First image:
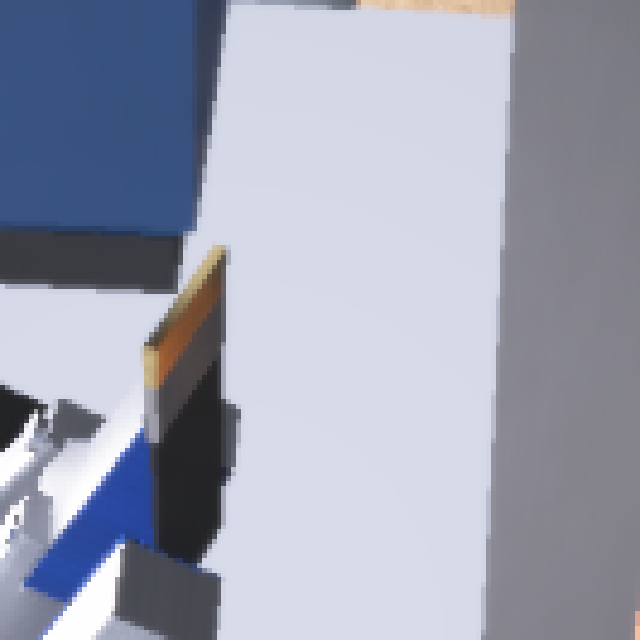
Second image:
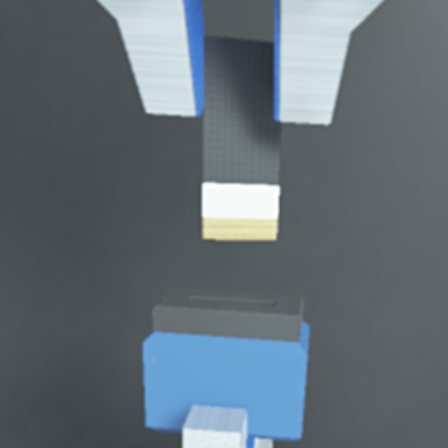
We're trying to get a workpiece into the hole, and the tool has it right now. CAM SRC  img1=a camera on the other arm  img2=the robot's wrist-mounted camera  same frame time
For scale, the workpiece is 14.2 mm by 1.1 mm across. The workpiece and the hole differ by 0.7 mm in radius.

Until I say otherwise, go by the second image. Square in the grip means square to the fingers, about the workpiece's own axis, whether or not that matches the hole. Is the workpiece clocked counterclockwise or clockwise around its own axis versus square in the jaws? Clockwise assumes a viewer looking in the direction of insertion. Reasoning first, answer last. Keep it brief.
Across its tip, its midline runs from (203, 238) to (275, 238)
Square in the fingers, that would run from (203, 235) to (276, 240)
So it's rolled about 19° counterclockwise
Answer: counterclockwise
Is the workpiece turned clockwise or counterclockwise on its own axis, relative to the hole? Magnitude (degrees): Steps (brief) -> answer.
Across its tip, its midline runs from (203, 238) to (275, 238)
Matched to the hole, that would run from (203, 235) to (276, 240)
So it's rolled about 19° counterclockwise
Answer: 19° counterclockwise
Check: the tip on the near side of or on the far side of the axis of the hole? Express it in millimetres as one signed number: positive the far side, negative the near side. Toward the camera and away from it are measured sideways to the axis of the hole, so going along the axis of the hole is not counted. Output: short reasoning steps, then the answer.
The second image: tip at (239, 238), hole at (232, 300)
The first image: tip at (186, 295), hole at (103, 178)
Let g be the gap along the axis, d the offset away from the second image's camera, and s the offset to the right in the second image
s ≈ 1.1 mm
In the second image it looks 12.0 mm out along the axis: 0.96 g + 0.28 d = 12.0
In the first image it looks 6.1 mm across the axis (right is positive): 0.95 d + 0.3 s = 6.1
Solving: g = 10.7 mm, d = 6.1 mm
Answer: 6.1
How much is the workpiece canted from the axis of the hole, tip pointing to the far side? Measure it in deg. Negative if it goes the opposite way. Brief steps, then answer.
If it were straight, the workpiece would be seen about 80° from end-on
It's seen about 80° from end-on
Its tail end leans 80 - 80 = 0°
Answer: 0
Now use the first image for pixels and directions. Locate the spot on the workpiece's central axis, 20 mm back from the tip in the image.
(189, 471)
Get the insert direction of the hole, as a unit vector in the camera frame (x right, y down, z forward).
[0.00, -0.63, -0.78]
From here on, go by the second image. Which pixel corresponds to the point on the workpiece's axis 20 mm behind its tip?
(242, 127)
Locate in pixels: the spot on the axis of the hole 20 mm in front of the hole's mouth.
(234, 192)
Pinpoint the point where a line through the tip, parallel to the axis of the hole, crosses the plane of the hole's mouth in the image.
(238, 292)
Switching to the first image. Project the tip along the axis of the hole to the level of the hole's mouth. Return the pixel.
(184, 180)
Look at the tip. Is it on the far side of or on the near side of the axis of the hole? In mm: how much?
0.5 mm to the near side
